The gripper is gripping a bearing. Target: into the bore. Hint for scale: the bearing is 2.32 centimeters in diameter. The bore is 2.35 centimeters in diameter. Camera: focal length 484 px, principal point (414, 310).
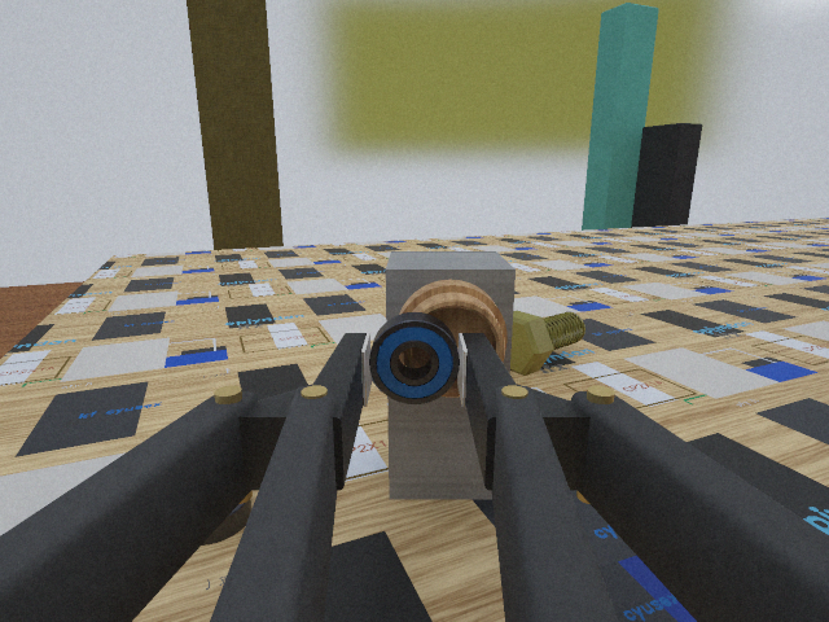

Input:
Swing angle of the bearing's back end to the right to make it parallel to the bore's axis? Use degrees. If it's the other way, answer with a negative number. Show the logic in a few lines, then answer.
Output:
Leading end at (414, 353)
10 mm back along its center line: (414, 367)
If it were straight, that would be at (414, 367)
The difference has a component of 0.0 px to the right
At about 3.99 px/mm, that's 0.0 / 3.99 = 0.0 mm
Its back end leans asin(0.0 / 10) = 0° that way
=> 0
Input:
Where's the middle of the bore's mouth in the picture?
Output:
(453, 350)
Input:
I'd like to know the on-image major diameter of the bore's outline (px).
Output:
87 px
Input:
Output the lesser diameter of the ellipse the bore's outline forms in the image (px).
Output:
81 px
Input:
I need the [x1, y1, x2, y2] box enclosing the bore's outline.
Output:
[410, 308, 496, 389]
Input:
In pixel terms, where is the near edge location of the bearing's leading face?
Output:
(409, 312)
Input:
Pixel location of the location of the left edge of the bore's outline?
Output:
(410, 354)
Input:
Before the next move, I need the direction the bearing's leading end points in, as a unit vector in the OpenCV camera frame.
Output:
[0.00, -0.27, 0.96]
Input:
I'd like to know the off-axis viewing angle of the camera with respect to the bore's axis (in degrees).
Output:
21°
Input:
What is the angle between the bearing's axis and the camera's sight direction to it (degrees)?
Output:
21°
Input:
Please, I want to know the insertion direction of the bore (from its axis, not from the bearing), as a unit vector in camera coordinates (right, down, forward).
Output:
[0.00, -0.27, 0.96]
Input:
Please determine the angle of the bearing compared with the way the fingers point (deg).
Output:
0°
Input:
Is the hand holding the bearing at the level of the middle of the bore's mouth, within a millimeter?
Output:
yes
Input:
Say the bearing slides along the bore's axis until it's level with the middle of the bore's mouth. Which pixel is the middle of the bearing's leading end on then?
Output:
(414, 352)
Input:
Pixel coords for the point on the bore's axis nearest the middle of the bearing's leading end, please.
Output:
(453, 351)
